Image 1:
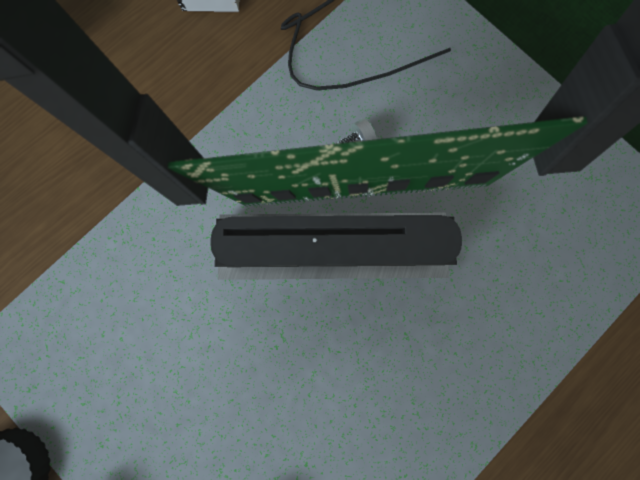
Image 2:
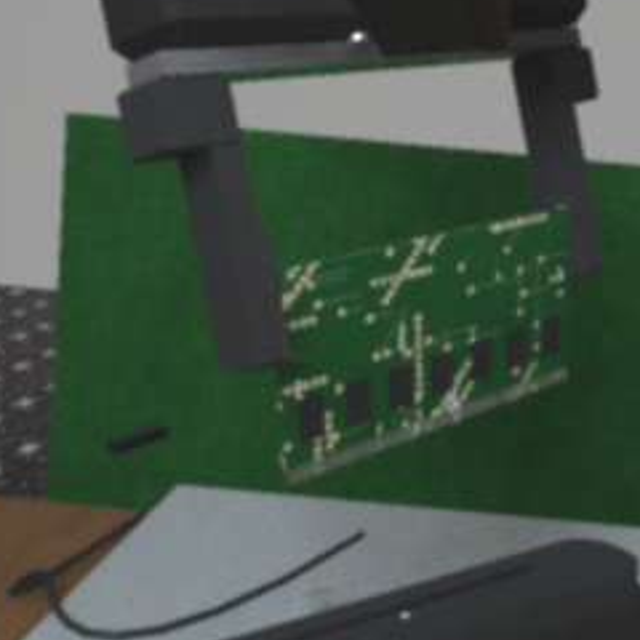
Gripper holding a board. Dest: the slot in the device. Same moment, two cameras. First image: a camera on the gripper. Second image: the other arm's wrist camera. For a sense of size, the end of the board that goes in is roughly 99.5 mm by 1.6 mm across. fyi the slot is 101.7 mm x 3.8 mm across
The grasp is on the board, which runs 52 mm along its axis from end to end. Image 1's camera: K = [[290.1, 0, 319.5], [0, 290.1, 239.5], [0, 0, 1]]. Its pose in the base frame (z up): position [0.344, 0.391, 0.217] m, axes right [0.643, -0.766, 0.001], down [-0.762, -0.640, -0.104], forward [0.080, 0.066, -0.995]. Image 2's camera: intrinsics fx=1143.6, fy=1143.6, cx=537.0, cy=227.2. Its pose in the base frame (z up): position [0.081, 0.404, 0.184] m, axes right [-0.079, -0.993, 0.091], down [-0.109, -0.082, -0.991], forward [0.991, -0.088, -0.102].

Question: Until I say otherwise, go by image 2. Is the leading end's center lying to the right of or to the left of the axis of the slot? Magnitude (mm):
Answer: right, 8.6 mm
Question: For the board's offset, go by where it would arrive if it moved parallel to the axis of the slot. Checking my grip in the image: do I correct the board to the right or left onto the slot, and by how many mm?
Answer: Left, 8.6 mm
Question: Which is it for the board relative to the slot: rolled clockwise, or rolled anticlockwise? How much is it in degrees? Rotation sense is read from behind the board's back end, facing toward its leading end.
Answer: anticlockwise, 2 degrees
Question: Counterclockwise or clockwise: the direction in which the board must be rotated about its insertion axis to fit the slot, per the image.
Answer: clockwise
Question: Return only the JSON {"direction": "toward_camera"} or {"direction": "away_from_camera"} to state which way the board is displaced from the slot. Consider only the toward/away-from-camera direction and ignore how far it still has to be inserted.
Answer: {"direction": "away_from_camera"}
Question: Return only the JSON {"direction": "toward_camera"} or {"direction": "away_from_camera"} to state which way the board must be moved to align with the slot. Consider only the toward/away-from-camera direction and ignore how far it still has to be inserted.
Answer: {"direction": "toward_camera"}
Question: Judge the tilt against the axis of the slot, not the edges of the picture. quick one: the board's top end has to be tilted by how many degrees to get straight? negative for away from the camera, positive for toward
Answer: -6°
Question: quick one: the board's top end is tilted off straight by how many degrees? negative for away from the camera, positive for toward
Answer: +6°
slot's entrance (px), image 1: [314, 231]
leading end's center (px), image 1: [359, 195]
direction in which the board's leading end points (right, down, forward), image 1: [0.15, 0.08, 0.99]
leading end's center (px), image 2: [441, 426]
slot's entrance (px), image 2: [392, 608]
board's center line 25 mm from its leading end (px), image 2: [439, 336]
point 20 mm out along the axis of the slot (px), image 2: [399, 532]
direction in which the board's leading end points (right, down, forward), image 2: [0.00, 0.98, 0.22]
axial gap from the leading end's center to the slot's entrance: 42.1 mm
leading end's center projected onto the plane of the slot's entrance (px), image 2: [428, 578]
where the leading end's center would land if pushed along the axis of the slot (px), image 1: [349, 214]
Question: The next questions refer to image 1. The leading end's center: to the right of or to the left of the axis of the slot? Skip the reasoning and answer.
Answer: right
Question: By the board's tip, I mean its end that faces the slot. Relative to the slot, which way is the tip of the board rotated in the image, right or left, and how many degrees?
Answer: Right, 9 degrees
